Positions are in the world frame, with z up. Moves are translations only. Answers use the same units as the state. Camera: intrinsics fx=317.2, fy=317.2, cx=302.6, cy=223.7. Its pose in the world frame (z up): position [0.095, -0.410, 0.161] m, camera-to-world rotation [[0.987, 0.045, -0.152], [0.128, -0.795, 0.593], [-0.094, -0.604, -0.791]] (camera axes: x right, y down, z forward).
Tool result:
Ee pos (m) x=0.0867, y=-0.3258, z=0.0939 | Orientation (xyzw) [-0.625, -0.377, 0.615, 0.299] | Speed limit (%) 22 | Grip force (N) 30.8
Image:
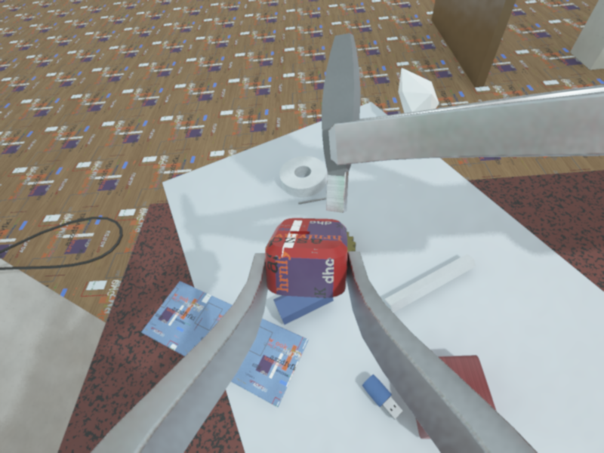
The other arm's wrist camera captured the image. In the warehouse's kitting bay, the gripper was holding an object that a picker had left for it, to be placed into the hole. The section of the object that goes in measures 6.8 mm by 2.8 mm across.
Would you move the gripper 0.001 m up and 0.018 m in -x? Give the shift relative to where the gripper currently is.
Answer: x=-0.0180, y=0.0000, z=0.0010
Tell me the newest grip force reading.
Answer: 30.8 N
